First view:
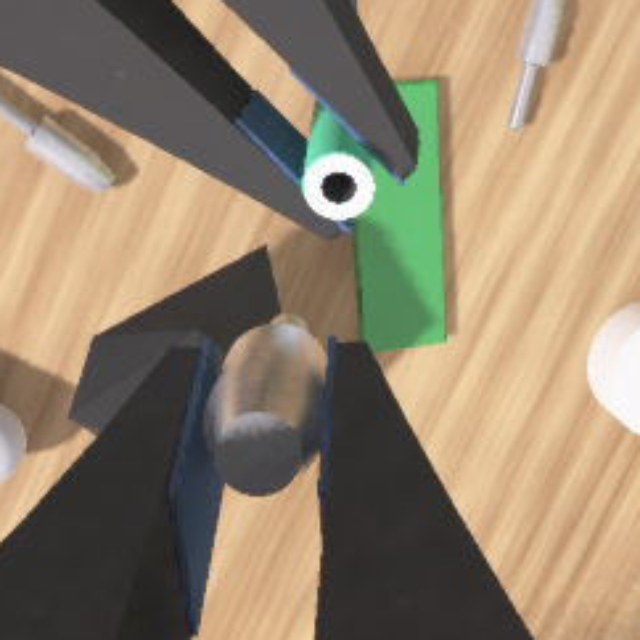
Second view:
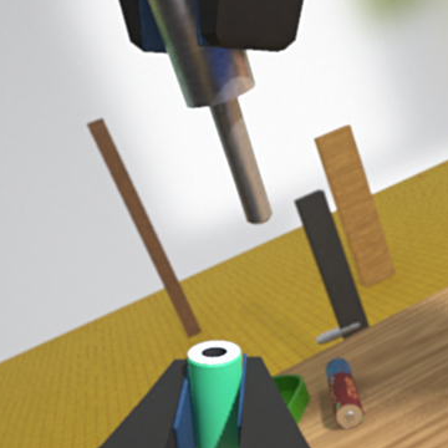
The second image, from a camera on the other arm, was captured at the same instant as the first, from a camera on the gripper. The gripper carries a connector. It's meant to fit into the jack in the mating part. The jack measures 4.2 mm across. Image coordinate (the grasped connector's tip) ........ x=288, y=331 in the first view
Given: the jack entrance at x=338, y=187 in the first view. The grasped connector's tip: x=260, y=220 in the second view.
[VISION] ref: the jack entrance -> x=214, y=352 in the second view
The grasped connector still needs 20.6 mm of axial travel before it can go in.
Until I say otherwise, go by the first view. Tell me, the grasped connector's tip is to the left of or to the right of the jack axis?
left

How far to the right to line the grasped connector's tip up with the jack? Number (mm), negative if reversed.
+3.8

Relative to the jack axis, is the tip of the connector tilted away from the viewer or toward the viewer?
away

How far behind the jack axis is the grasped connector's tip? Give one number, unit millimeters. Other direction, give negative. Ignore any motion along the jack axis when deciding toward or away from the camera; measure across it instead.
+7.1

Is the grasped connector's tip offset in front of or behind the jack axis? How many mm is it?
behind, 7.1 mm
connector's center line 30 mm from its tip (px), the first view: x=267, y=416
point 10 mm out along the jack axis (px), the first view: x=335, y=226
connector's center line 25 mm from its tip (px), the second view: x=201, y=35
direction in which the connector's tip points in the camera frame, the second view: [0.25, 0.78, 0.58]
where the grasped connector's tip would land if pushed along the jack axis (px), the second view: x=264, y=347
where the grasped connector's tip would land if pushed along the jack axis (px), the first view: x=300, y=238

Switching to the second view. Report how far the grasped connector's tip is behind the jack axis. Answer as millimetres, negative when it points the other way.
+1.0

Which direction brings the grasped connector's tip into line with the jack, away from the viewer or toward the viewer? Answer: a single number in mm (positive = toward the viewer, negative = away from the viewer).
+1.0
